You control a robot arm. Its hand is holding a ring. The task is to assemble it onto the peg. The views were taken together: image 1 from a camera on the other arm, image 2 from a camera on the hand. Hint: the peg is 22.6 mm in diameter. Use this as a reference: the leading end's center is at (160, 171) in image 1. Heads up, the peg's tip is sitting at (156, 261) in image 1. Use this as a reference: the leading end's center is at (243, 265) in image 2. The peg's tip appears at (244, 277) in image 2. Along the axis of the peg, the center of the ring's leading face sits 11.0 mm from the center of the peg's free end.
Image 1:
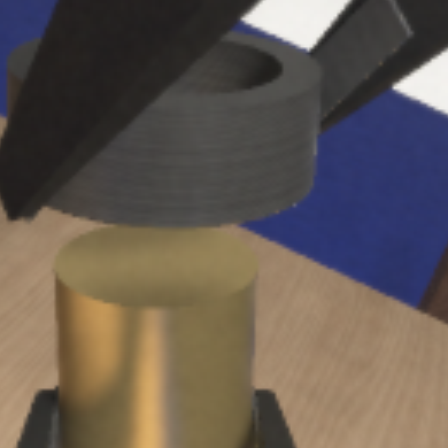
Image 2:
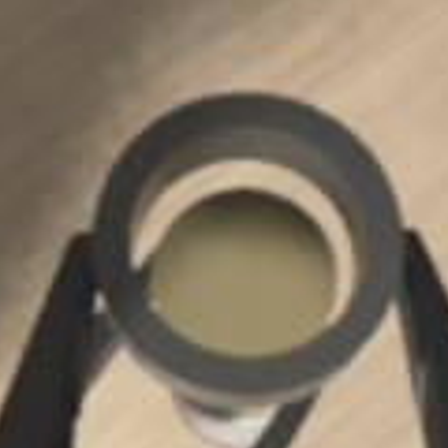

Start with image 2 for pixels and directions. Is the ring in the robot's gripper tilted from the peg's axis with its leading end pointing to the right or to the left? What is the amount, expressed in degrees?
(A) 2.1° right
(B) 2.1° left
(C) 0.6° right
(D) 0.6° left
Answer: B
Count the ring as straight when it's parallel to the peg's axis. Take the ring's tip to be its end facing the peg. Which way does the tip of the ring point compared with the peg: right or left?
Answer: Left
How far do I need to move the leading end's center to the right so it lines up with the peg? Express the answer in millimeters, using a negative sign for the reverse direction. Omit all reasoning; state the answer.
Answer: 0.1
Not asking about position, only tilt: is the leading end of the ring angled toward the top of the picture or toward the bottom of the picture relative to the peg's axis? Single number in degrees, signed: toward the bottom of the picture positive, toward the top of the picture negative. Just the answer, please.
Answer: 0.1
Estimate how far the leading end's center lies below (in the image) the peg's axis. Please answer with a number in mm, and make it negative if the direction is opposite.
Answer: 0.9
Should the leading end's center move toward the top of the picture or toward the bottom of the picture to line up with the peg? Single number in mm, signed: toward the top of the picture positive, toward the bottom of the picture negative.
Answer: 0.9
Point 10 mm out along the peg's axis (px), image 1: (156, 177)
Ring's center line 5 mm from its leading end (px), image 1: (162, 126)
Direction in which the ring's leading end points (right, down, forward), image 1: [-0.03, 0.91, 0.41]
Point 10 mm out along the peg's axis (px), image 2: (244, 259)
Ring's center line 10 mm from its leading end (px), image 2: (247, 243)
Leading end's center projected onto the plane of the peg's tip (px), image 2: (243, 285)
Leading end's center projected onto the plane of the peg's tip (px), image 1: (160, 264)
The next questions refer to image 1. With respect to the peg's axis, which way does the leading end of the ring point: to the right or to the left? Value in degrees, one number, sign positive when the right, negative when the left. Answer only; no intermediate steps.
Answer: -1.7
